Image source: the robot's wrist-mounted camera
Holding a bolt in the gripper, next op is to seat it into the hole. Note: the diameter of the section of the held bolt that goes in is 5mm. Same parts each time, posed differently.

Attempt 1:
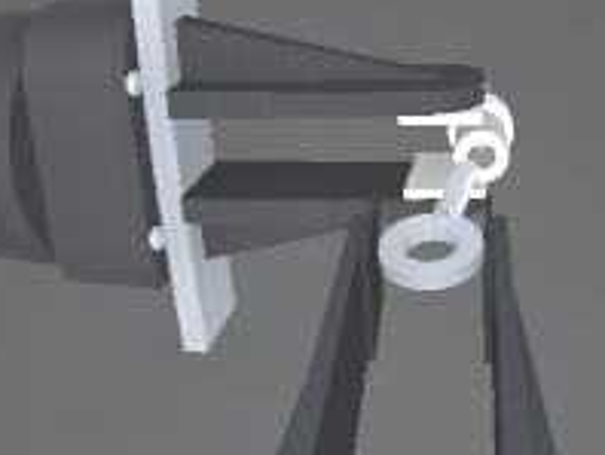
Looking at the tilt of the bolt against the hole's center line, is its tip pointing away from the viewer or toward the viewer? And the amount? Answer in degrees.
toward, 13°
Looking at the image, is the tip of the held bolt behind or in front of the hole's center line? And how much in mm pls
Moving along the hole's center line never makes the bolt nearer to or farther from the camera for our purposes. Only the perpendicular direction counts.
behind, 0.8 mm
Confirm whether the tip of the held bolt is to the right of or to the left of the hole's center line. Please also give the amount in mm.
left, 2.7 mm
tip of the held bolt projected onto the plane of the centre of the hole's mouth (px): (467, 161)

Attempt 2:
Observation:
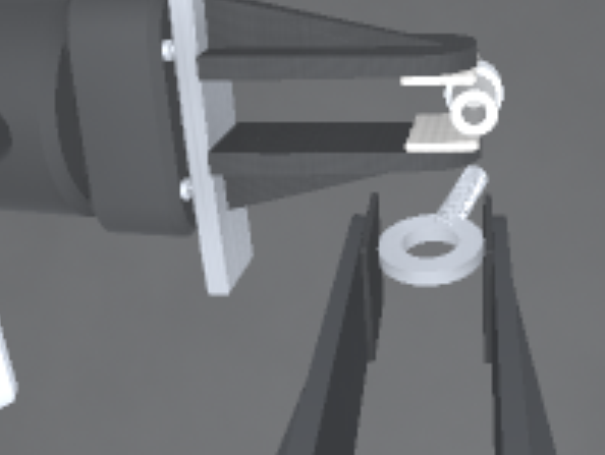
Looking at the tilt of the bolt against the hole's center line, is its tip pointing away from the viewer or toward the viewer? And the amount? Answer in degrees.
toward, 9°
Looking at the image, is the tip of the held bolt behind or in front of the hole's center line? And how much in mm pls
behind, 3.2 mm
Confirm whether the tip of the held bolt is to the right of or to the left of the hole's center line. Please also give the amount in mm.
right, 0.1 mm
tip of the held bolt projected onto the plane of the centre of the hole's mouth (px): (474, 127)

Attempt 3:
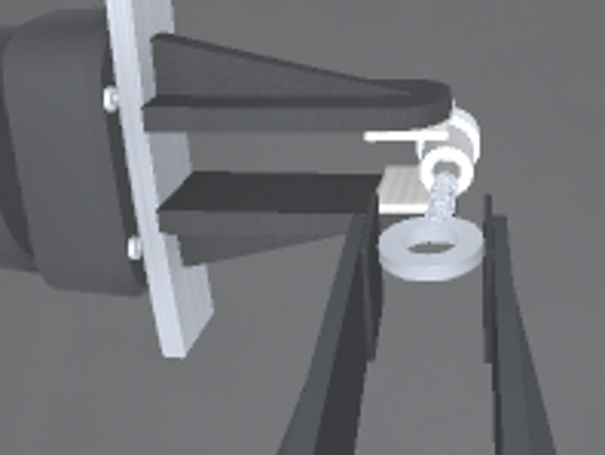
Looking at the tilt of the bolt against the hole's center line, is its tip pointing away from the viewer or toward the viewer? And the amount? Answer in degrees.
toward, 4°
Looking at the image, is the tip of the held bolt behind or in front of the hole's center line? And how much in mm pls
in front, 0.2 mm
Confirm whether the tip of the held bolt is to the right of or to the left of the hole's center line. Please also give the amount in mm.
right, 0.1 mm
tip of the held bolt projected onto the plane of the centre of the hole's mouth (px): (446, 172)

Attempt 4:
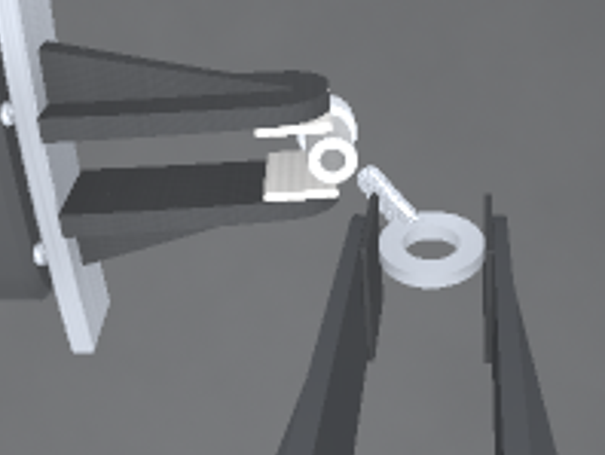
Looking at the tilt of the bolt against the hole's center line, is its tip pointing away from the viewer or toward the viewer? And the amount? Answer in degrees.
toward, 9°
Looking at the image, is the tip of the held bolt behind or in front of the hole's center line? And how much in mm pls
in front, 5.9 mm
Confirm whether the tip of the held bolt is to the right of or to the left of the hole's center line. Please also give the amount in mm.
right, 6.2 mm
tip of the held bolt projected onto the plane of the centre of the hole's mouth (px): (355, 130)

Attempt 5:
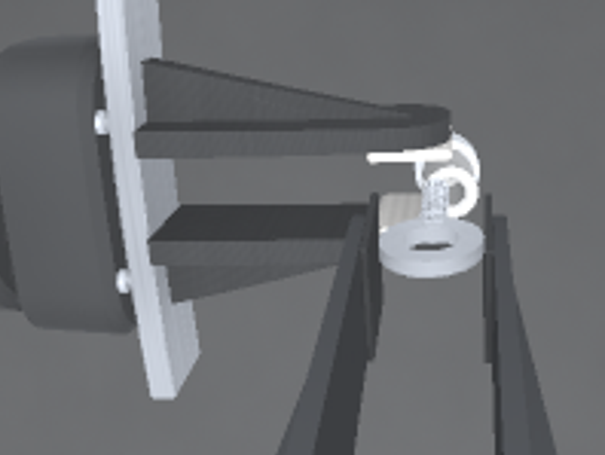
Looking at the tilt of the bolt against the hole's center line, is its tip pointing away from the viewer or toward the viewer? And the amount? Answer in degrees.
toward, 4°
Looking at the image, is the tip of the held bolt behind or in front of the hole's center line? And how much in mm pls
in front, 1.7 mm
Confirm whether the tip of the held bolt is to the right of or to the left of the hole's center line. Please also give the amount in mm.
left, 2.7 mm
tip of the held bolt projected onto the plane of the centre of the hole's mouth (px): (436, 187)

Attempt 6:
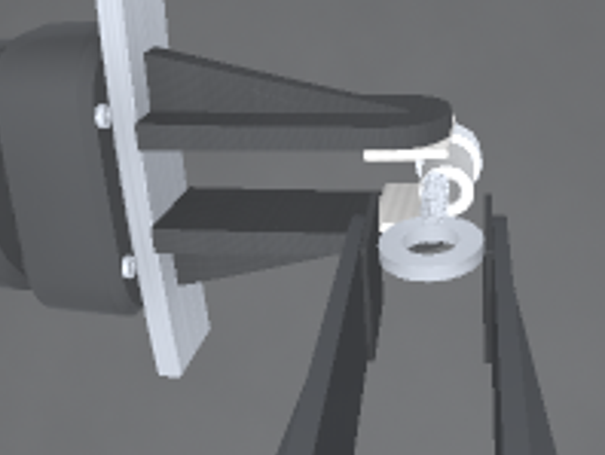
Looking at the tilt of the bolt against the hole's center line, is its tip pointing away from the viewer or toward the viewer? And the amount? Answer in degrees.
toward, 4°
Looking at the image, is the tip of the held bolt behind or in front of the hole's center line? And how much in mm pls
in front, 2.2 mm
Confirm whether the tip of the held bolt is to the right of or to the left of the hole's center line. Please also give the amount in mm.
left, 2.2 mm
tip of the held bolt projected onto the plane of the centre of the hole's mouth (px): (436, 181)

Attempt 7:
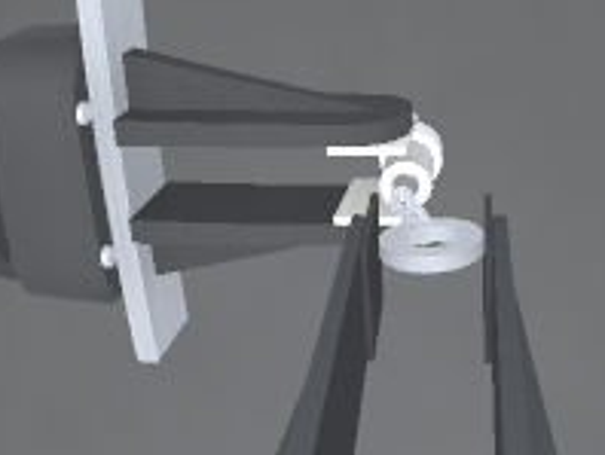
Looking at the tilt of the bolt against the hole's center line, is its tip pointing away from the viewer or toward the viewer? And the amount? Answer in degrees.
away, 7°
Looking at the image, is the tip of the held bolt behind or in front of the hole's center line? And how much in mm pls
in front, 1.8 mm
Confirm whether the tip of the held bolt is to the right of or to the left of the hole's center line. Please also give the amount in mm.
left, 0.4 mm
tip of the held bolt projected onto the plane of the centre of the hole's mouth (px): (405, 178)

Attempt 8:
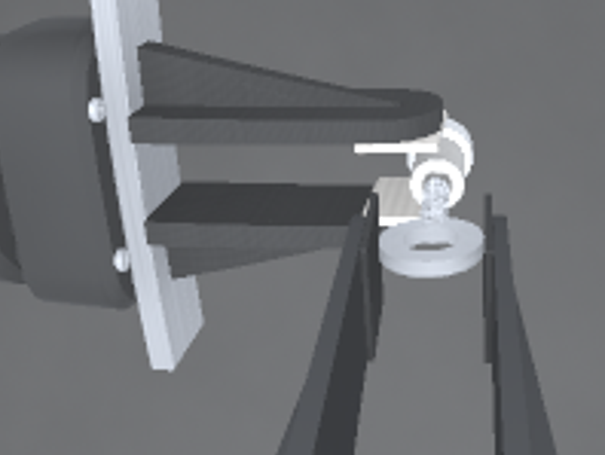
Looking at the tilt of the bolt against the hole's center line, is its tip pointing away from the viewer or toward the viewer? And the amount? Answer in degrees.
0°
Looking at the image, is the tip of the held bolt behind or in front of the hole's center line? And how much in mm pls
0.0 mm
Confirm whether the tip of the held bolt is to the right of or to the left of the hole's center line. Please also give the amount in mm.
0.0 mm
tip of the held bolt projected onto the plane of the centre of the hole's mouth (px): (436, 185)
